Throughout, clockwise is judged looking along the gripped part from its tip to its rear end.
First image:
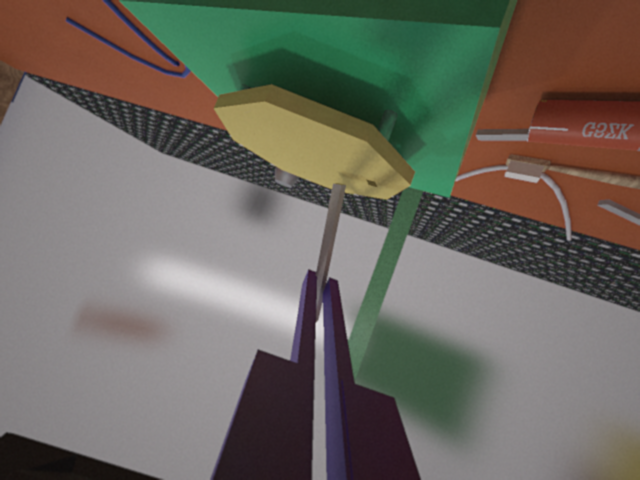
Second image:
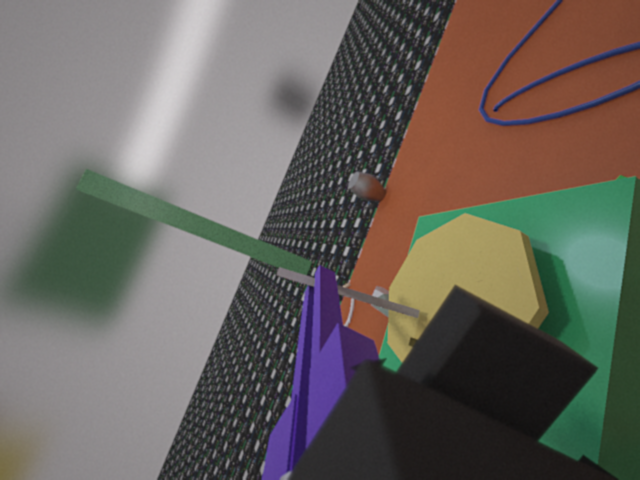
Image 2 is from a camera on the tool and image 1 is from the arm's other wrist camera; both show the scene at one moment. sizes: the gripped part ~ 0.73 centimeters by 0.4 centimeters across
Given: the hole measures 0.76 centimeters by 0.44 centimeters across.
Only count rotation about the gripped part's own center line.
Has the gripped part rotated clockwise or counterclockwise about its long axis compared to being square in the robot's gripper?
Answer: Clockwise
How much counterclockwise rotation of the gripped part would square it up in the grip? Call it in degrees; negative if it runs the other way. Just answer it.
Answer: +22
